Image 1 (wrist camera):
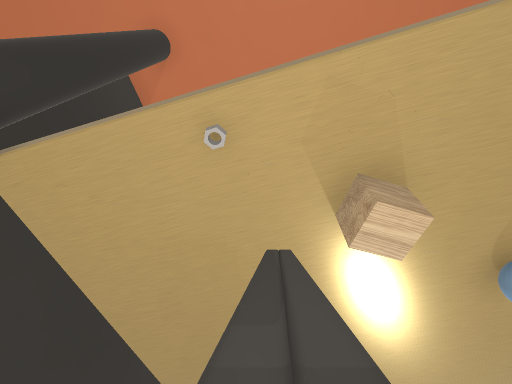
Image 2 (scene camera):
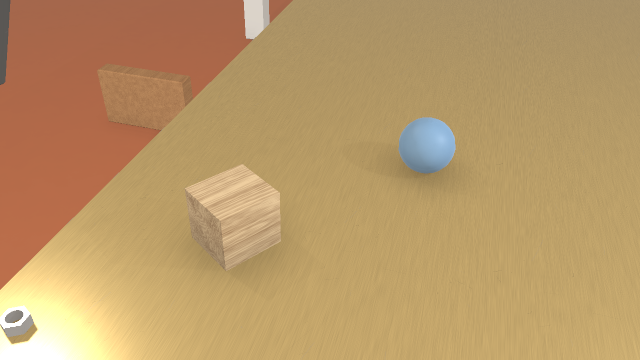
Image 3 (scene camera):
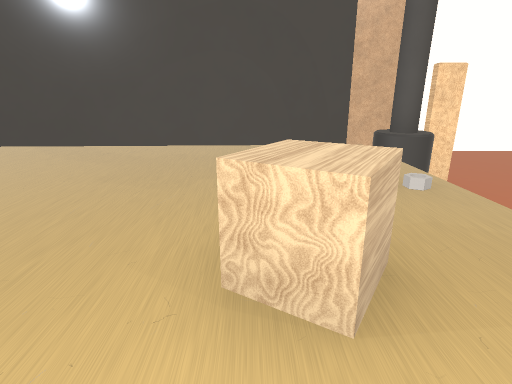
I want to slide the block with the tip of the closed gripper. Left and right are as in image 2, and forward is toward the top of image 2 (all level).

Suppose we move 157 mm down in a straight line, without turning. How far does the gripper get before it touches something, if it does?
All the way
